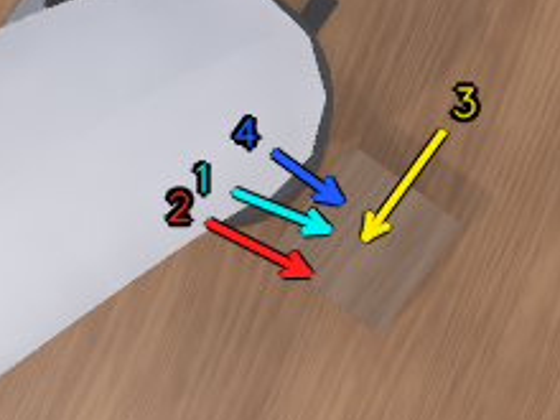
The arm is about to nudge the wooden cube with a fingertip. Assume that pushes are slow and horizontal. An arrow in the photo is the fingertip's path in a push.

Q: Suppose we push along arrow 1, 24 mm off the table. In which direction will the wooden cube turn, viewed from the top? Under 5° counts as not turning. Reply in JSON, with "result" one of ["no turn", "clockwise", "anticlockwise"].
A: {"result": "no turn"}
